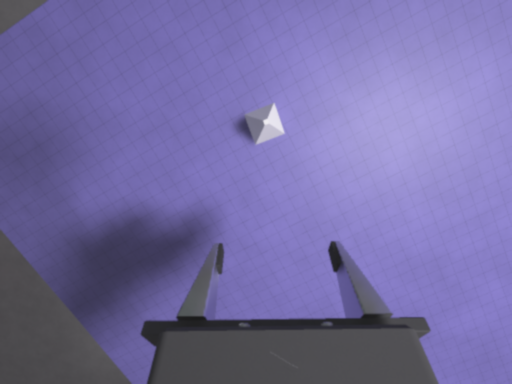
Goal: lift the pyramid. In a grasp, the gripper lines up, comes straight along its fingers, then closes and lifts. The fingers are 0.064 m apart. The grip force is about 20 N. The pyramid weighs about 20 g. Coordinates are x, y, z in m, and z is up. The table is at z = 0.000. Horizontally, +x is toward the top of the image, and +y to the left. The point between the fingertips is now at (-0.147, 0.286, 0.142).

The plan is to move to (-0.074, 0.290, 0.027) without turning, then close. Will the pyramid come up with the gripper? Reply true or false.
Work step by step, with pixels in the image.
Open fingertips: (233, 127) and (296, 126)
Their height above the table: 0.027 m
Way in: clear.
The fingers overlap it by 0.013 m from their tips.
Width at the pads: 0.019 m
Once gripped, the pads press on it about 25° from head-on.
Weight: about 20 g
Center of mass: (265, 123)
The pads can hold that.
Answer: true

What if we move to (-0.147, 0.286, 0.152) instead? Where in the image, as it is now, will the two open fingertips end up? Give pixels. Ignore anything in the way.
(221, 254) and (333, 252)

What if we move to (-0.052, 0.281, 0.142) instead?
(227, 76) and (352, 73)
